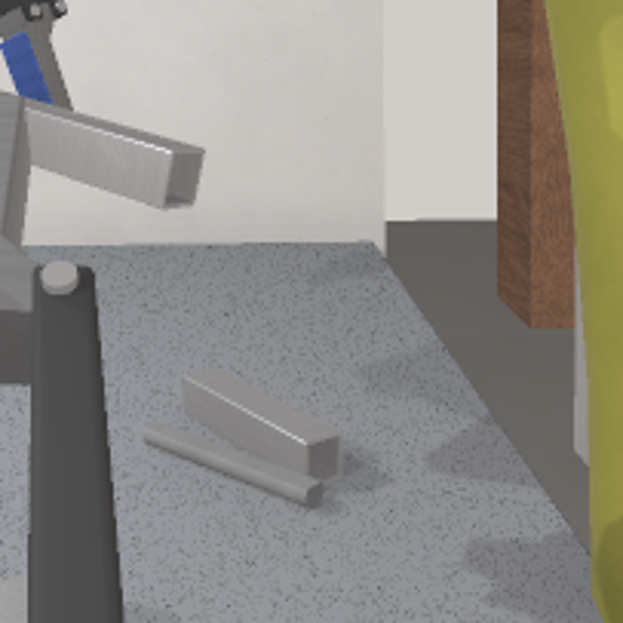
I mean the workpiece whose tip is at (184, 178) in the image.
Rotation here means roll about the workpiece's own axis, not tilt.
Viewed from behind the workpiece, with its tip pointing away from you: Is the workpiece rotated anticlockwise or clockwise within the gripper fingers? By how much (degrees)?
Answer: 13.6° anticlockwise
